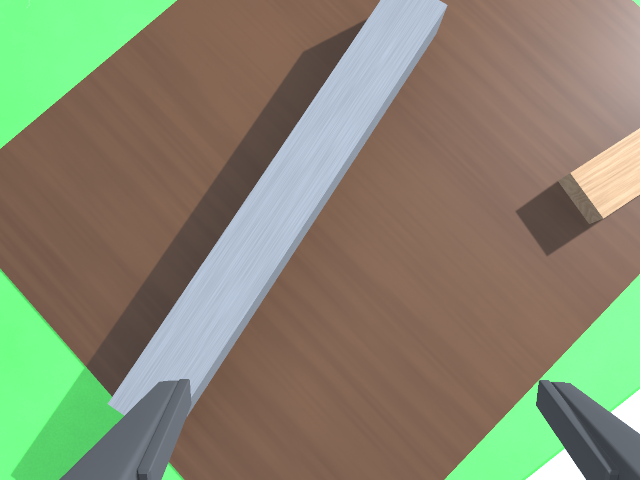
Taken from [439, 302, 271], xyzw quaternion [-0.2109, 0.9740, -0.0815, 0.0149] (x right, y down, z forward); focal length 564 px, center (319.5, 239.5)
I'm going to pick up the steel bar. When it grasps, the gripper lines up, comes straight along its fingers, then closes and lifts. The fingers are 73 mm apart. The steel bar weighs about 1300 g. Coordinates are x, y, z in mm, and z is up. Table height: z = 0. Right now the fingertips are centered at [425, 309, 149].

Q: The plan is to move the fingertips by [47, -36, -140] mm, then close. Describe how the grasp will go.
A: It swings in the fingers, since they grip too far from its center of mass.

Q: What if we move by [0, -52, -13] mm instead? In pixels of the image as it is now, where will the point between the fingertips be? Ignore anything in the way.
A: [444, 188]

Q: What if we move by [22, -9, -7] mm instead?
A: [291, 310]
